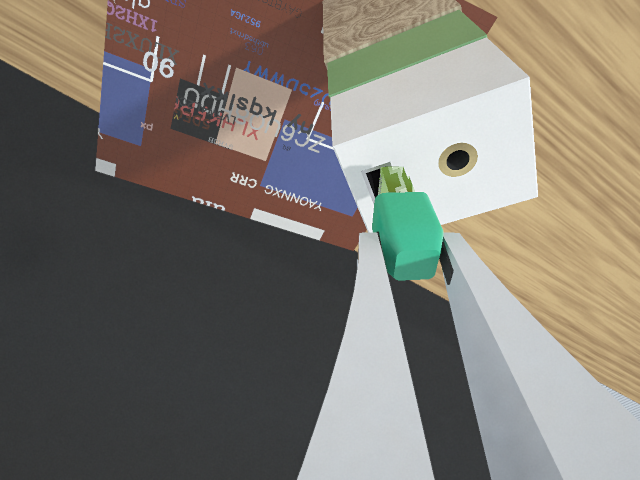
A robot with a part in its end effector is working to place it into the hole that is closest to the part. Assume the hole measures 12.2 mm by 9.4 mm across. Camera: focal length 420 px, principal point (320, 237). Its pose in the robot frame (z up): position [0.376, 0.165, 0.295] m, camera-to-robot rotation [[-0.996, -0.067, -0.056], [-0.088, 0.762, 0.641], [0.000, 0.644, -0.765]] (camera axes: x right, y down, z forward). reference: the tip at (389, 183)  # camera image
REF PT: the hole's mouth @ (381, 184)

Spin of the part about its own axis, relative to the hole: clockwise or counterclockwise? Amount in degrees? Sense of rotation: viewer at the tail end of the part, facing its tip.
Clockwise, 22°
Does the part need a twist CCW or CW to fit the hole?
It needs a 22° twist CCW.
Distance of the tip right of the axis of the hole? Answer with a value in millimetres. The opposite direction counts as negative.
+2.5
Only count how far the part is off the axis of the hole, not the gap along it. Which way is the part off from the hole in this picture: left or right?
right
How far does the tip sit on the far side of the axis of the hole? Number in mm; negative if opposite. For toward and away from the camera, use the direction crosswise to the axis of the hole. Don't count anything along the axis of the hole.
-5.0
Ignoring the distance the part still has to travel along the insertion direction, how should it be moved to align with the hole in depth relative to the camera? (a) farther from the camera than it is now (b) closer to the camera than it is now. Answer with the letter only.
a
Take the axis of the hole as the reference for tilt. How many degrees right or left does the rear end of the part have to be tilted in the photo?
3° left.
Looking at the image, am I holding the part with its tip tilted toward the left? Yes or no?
Yes
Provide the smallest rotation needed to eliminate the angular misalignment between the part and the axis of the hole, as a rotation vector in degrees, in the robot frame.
[-1, 3, 0]
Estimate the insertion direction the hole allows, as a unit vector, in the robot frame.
[0.00, 0.00, -1.00]
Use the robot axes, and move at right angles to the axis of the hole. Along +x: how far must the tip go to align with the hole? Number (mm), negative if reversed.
+0.5
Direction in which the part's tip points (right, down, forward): [-0.05, -0.64, 0.77]
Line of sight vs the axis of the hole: 34°
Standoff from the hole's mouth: 7.5 mm
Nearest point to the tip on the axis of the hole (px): (384, 197)
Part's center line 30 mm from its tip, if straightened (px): (405, 248)
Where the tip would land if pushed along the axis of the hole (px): (386, 170)
